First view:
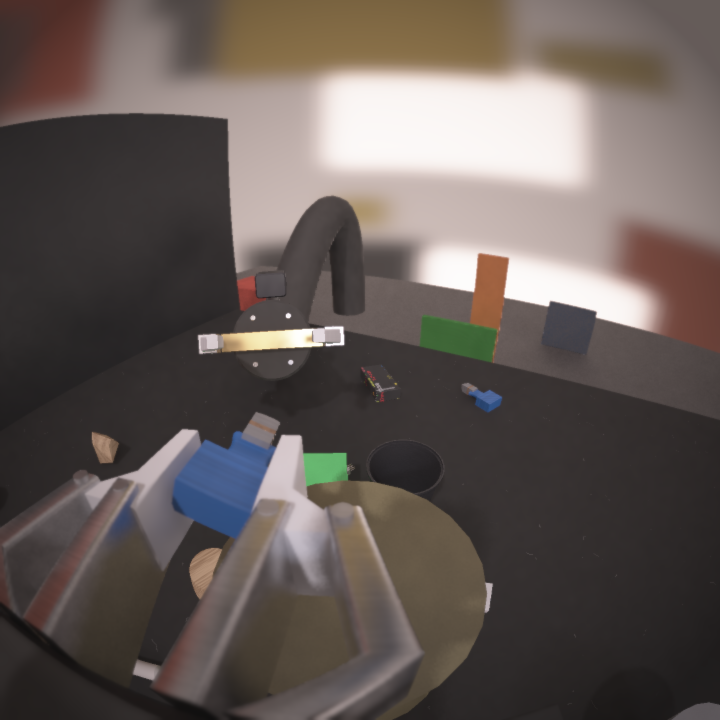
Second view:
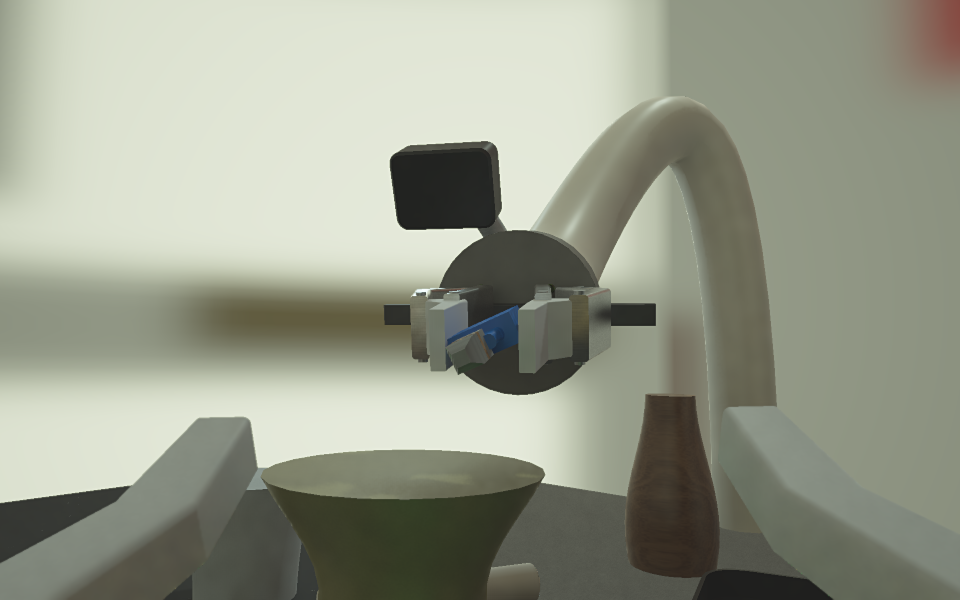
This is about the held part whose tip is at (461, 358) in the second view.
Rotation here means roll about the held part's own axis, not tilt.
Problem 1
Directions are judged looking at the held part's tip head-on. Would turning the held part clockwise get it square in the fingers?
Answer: yes
